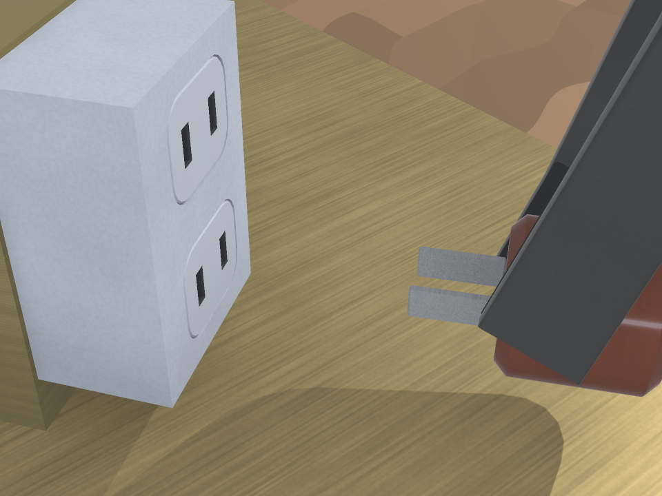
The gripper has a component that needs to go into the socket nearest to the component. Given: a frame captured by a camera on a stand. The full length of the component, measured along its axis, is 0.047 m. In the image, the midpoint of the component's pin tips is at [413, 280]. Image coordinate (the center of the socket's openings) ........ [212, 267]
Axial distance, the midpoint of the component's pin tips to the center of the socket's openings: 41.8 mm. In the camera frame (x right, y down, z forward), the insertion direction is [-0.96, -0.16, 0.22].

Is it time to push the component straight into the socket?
No. Swing the component's back end 2 degrees toward the bottom of the picture and 3 degrees nearer to the camera, pivoting on its tip. Shift the component 4.5 mm toward the bottom of the picture and 2.5 mm further from the camera. Then guide it straight in.

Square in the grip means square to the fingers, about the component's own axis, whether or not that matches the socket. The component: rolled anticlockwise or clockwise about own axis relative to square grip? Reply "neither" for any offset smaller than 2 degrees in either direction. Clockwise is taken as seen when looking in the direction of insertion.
anticlockwise

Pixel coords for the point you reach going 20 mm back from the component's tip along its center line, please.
[517, 294]

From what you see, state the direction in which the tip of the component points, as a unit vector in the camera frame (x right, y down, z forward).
[-0.98, -0.13, 0.17]

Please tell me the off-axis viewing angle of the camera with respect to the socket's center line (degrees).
71

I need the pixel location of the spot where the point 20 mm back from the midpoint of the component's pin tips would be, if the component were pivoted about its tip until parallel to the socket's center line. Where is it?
[516, 298]

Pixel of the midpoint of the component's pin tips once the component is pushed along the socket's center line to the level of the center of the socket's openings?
[212, 245]

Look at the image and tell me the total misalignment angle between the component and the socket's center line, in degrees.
4
